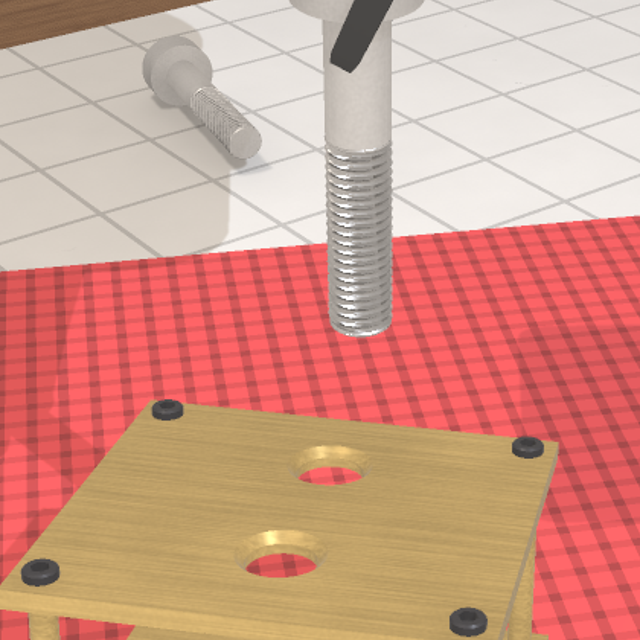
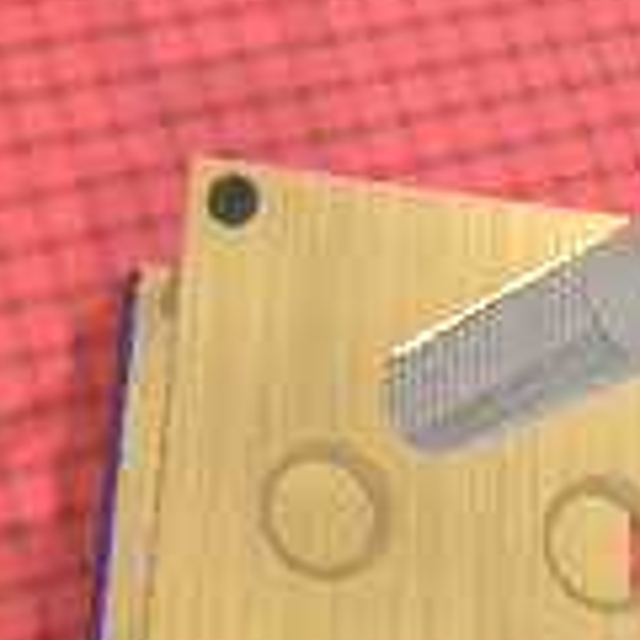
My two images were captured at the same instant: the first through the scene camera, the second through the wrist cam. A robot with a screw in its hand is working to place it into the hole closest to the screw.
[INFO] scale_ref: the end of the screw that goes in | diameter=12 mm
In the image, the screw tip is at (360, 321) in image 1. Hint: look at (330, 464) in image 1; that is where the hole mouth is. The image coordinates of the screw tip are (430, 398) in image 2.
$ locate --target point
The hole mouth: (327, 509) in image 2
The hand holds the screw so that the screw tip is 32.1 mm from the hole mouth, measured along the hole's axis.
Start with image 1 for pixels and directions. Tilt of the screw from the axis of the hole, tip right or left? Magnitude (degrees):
right, 1°
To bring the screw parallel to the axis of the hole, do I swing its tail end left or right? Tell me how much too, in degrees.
right, 1°
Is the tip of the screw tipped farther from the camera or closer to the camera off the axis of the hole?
farther
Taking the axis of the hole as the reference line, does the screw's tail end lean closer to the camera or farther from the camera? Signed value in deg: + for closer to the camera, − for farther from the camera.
10
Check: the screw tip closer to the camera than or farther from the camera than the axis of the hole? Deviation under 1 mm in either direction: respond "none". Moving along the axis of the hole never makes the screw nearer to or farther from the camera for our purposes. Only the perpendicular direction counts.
closer
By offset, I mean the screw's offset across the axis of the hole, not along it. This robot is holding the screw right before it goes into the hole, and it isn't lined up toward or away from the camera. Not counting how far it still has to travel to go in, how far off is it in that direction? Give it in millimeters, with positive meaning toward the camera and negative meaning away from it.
+4 mm
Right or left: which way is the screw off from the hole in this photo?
It's off to the right.
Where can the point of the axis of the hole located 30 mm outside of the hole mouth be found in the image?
(329, 323)
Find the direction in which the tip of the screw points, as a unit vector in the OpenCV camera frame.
[-0.05, 0.84, 0.54]
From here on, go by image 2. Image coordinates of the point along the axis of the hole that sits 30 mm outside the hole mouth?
(397, 461)
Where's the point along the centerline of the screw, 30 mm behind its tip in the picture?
(590, 321)
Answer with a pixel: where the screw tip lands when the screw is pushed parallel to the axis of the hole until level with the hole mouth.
(351, 457)
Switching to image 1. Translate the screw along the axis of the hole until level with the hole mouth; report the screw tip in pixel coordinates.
(359, 474)
